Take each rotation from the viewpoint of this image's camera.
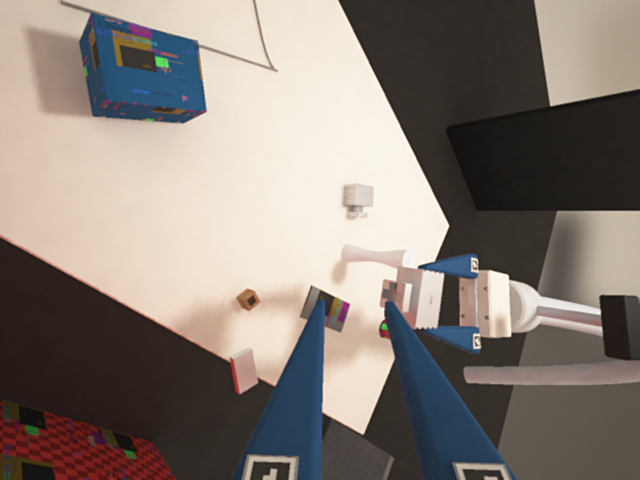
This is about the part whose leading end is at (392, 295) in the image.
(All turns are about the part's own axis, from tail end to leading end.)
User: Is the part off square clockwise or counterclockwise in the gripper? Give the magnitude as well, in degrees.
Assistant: clockwise, 9°
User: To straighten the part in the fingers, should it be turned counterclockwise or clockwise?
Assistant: counterclockwise
